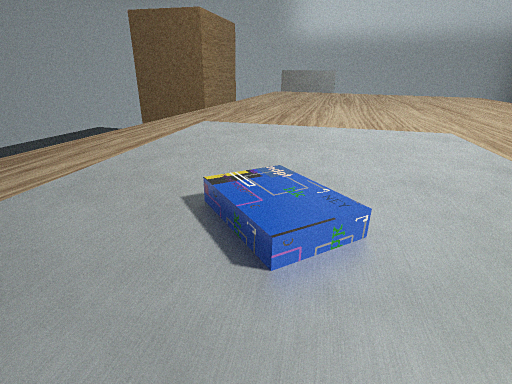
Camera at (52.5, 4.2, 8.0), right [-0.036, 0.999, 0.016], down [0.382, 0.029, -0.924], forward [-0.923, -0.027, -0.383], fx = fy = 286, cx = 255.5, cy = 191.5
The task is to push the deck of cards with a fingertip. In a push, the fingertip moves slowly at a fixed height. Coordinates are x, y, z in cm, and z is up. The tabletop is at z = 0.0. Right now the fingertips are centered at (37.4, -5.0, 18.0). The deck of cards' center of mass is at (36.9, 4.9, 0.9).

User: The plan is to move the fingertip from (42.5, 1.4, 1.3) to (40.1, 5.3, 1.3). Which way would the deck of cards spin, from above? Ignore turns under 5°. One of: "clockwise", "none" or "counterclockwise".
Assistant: counterclockwise
